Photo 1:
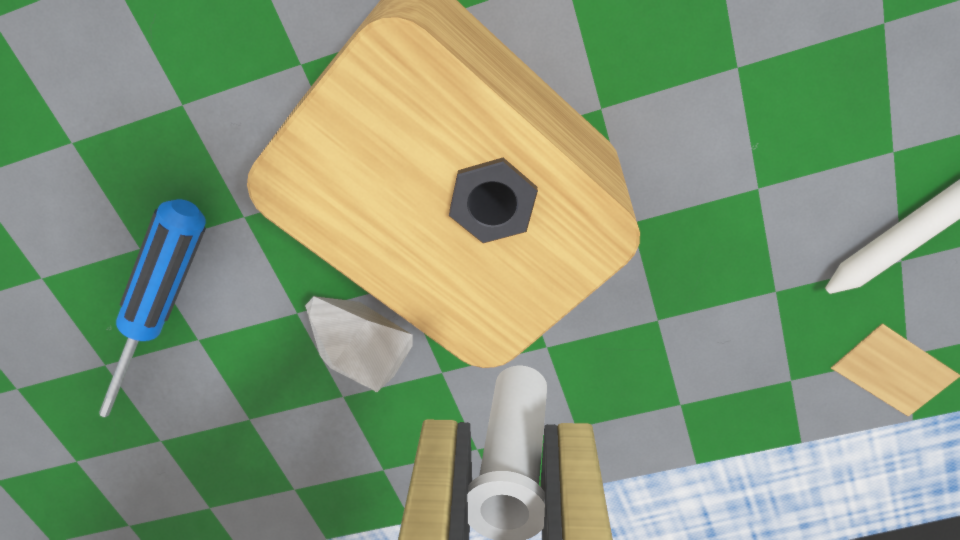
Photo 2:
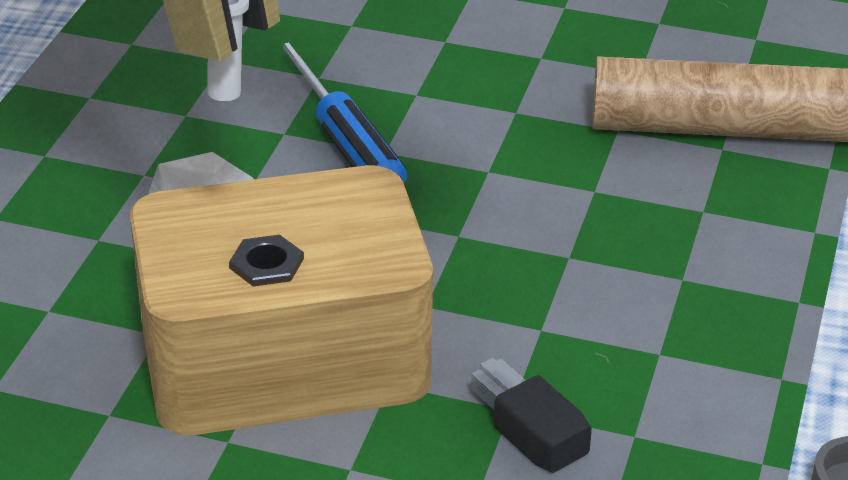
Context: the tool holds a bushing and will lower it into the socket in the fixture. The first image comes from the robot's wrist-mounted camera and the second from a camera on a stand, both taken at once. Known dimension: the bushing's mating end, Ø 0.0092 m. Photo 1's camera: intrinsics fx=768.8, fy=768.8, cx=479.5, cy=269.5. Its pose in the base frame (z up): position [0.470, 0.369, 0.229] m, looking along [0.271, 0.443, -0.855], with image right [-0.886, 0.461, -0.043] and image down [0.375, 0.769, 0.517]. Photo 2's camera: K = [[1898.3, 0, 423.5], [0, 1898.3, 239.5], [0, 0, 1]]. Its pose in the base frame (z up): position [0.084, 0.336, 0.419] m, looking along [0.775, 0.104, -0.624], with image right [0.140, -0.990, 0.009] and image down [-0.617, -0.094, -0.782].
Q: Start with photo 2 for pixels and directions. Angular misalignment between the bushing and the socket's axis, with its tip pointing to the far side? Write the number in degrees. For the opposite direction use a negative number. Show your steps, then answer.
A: Tip at [224, 92]
10 mm back along its center line: [224, 61]
If it were straight, that would be at [221, 62]
The difference has a component of 1.0 px to the far side
At about 2.01 px/mm, that's 1.0 / 2.01 = 0.5 mm
Its tail end leans asin(0.5 / 10) = 3° that way, so its tip points to the near side
Answer: -3
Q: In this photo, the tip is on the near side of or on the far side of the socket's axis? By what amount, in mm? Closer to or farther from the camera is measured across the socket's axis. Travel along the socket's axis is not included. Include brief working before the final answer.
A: Photo 2: tip at [224, 92], socket at [266, 255]
Photo 1: tip at [521, 386], socket at [492, 204]
Let g be the gap along the axis, d the offset away from photo 2's camera, and s the offset to the right in photo 2
s ≈ -9.2 mm
In photo 2 it looks 45.7 mm out along the axis: 0.78 g + 0.63 d + 0.01 s = 45.7
In photo 1 it looks 7.1 mm across the axis (right is positive): -0.71 d - 0.7 s = 7.1
Solving: g = 59.5 mm, d = -0.9 mm
Answer: 0.9 mm to the near side
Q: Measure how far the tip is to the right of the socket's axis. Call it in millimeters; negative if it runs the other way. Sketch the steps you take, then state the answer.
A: Tip at [224, 92], socket at [266, 255]
Gap along the axis ≈ 59.7 mm
Pushed straight in, it lands at [235, 259]
Its miss has a component of 31.1 px left
Scale that way ≈ 3.39 px/mm
Offset = 31.1 / 3.39 = 9.2 mm
Answer: -9.2
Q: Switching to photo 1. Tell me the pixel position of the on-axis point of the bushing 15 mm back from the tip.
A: [513, 444]
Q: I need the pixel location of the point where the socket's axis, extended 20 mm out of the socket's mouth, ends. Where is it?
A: [490, 245]
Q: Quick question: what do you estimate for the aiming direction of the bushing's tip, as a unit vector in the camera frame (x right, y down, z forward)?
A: [0.13, -0.50, 0.86]
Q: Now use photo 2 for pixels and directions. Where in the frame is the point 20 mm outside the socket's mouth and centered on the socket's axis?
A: [263, 202]
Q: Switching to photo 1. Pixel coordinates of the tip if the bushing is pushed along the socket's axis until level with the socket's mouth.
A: [520, 228]
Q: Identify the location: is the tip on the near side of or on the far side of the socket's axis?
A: far side
